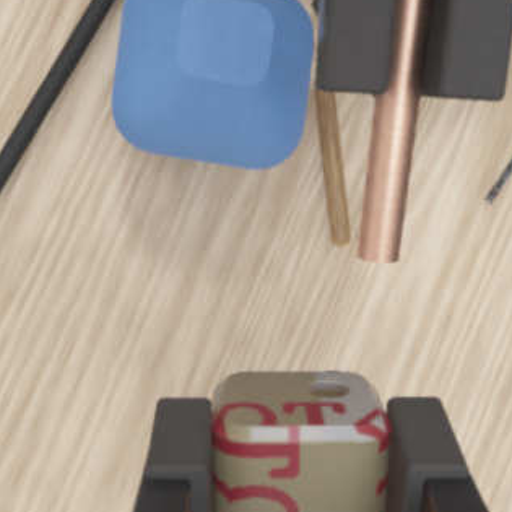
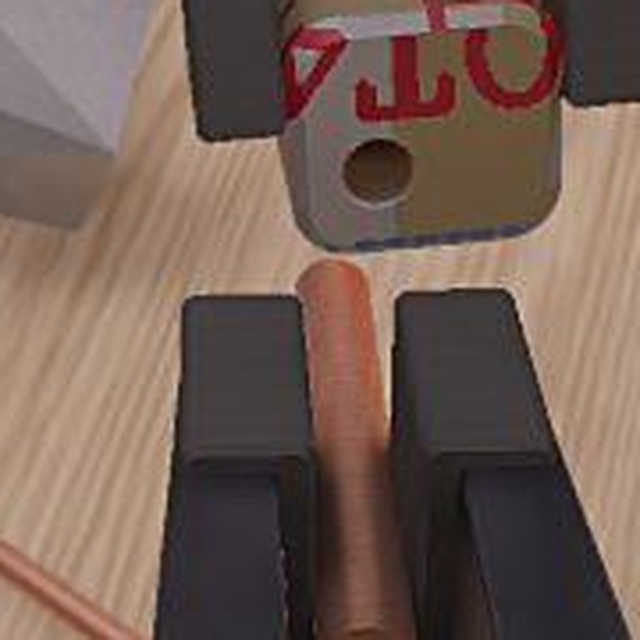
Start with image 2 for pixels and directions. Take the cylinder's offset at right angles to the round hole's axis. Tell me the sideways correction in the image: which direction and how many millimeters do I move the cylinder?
Right, 6.0 mm

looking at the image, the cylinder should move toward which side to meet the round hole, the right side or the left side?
the right side

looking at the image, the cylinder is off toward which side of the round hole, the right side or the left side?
the left side

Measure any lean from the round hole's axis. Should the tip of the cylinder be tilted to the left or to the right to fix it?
The tip should be tilted to the left.

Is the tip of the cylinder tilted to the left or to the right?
The tip is tilted to the right.
